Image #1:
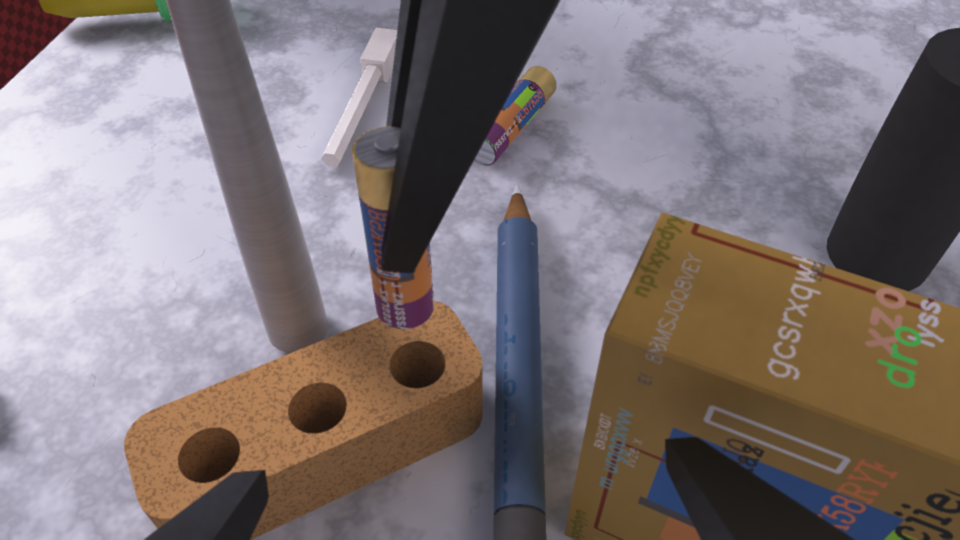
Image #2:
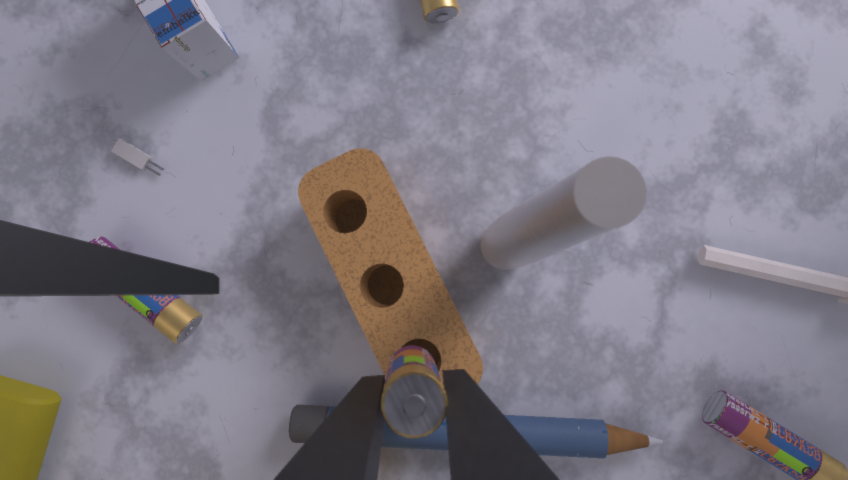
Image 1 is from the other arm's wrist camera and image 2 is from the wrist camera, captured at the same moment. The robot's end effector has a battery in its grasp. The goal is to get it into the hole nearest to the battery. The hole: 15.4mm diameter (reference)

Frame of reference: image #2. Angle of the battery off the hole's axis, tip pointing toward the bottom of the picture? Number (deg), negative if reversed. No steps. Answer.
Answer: 0
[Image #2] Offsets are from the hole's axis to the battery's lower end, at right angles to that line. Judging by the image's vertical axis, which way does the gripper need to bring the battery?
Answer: Down
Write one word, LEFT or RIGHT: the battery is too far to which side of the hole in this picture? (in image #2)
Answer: LEFT
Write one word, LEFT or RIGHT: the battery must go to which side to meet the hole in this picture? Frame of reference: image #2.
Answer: RIGHT
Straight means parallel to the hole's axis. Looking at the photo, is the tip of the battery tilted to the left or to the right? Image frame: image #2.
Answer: To the left.
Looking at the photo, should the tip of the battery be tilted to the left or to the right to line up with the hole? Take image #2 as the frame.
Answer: To the right.
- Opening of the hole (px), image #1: x=417, y=364
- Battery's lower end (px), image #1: x=405, y=307
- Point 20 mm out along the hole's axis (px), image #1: x=412, y=320
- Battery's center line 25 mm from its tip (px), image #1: x=397, y=235
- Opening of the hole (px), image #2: x=419, y=361
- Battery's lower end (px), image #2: x=412, y=369
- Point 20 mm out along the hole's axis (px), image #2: x=417, y=369
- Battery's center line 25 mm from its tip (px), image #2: x=412, y=384
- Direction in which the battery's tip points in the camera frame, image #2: [-0.03, 0.06, 1.00]
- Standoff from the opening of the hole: 27.4 mm
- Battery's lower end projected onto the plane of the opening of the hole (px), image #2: x=415, y=357
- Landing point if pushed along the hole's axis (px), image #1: x=412, y=368
